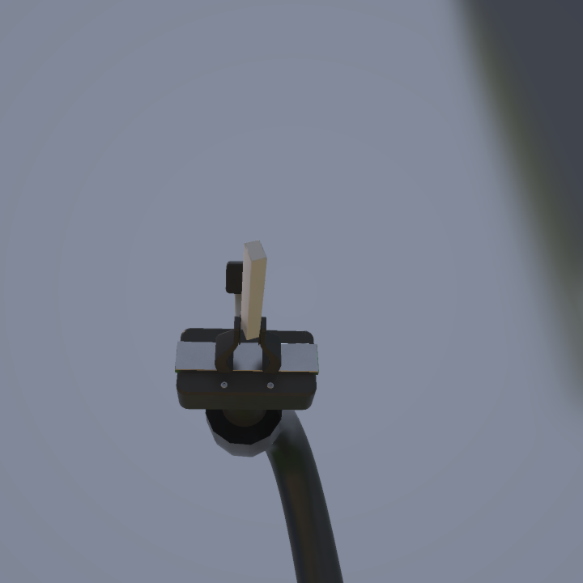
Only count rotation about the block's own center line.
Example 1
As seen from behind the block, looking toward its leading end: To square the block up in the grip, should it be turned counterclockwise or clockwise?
Counterclockwise

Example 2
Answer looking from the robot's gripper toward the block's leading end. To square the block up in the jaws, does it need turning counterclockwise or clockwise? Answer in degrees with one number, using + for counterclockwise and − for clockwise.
18.8

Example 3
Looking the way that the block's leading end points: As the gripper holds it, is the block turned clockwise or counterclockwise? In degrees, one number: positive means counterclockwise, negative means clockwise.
-18.8
